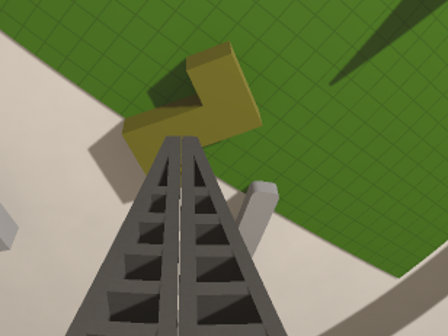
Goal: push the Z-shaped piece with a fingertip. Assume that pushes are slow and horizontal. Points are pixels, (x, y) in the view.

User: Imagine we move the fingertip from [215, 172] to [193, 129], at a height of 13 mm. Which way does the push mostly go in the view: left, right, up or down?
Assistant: up

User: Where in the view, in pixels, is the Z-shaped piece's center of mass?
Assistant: [191, 122]

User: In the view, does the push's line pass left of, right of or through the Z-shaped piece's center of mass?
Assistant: Through it

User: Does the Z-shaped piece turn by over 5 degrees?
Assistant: No
